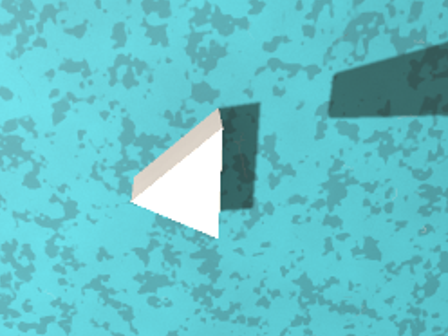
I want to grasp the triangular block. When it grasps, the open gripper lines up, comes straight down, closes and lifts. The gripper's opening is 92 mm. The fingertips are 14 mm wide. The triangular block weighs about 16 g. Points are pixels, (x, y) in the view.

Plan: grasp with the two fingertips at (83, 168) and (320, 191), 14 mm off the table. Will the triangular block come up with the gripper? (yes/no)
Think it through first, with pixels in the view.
Way in: clear.
The fingers overlap it by 11 mm from their tips.
Width at the pads: 28 mm
Once gripped, the pads press on it about 25° from head-on.
Weight: about 16 g
Center of mass: (189, 178), 3 mm horizontally from the middle of where it's gripped
The pads can hold that.
Answer: yes
